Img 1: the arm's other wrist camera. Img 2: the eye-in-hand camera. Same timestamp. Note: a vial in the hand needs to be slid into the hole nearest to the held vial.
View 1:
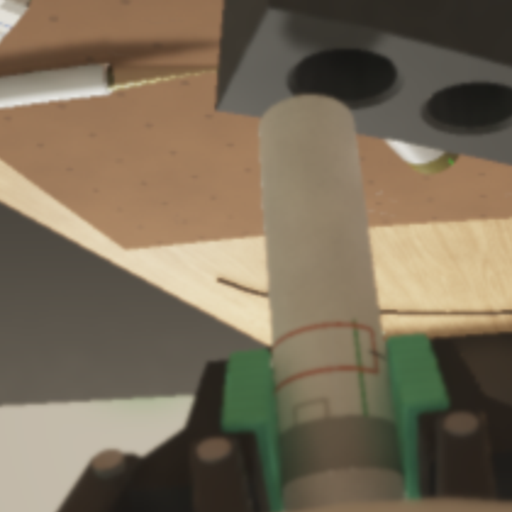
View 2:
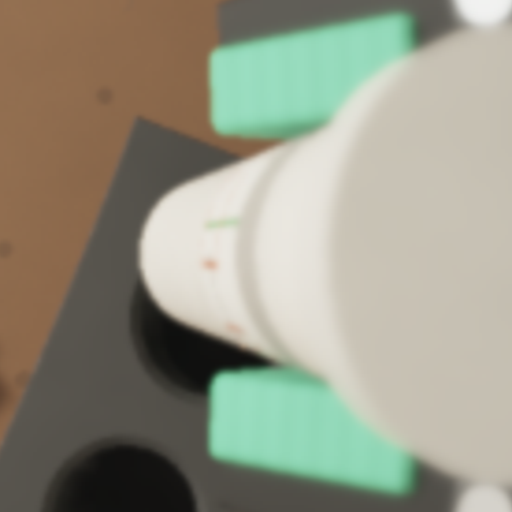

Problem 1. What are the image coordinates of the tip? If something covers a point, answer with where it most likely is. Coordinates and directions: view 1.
(306, 124)
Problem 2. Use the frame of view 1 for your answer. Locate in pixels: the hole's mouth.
(345, 81)
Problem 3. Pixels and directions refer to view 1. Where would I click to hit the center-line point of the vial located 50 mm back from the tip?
(327, 344)
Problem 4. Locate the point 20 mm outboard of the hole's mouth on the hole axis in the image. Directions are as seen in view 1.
(346, 165)
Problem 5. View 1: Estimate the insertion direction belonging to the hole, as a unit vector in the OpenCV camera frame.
[-0.02, -0.98, 0.19]
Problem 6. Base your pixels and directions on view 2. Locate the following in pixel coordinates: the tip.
(211, 254)
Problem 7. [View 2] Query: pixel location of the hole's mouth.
(213, 318)
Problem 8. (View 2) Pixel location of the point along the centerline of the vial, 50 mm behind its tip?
(299, 254)
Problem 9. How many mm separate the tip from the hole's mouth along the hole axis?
10.3 mm
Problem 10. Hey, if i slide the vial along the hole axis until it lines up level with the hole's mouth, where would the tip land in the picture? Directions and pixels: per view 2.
(213, 260)
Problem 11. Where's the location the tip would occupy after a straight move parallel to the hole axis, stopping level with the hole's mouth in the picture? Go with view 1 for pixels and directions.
(306, 82)
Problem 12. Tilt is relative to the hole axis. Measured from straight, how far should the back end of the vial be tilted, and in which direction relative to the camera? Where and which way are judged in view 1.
12.4°, away from the camera
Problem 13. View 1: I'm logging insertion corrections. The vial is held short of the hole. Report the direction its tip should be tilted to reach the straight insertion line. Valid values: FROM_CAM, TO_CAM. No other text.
TO_CAM
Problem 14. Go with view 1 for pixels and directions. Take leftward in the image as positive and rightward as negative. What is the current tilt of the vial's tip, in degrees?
4.8°
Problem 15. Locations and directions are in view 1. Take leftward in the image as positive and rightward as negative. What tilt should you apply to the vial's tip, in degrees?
-4.8°
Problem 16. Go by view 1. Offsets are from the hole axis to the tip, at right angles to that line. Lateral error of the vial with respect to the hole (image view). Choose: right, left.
Left
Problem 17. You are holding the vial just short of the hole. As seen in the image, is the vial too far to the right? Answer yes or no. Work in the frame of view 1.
No
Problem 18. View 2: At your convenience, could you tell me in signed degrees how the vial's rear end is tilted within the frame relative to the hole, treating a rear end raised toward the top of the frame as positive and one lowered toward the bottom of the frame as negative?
-5.7°
